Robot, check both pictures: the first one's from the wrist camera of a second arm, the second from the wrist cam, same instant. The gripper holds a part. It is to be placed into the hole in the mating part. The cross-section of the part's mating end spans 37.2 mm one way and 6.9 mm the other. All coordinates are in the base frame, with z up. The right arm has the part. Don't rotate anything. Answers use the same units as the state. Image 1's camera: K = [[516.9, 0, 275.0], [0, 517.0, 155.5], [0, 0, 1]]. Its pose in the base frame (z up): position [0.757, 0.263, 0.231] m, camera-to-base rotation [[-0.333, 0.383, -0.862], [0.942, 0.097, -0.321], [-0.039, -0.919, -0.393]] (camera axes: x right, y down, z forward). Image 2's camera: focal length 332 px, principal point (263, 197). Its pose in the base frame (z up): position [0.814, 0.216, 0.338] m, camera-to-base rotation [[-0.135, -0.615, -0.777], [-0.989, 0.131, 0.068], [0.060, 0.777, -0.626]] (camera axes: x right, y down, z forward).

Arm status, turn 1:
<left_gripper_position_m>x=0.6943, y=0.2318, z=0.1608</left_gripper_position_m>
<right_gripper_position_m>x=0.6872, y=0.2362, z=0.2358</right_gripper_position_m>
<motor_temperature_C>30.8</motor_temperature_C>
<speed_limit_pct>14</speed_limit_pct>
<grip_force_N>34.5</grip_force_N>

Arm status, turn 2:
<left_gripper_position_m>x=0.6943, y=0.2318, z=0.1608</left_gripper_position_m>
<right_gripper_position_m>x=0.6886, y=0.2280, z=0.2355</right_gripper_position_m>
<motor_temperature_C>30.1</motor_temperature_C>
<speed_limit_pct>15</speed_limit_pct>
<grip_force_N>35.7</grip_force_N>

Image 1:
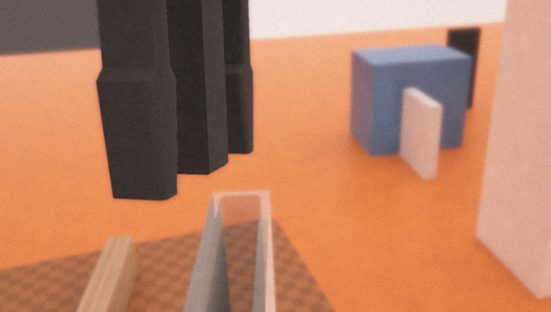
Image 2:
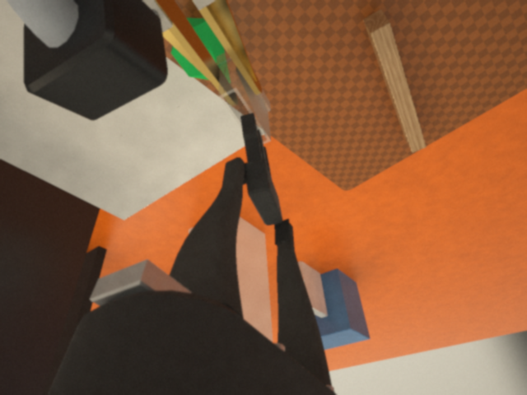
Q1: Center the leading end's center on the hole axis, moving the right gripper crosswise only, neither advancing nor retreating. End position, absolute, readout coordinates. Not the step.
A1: x=0.6879, y=0.2320, z=0.2355
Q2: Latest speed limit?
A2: 15%
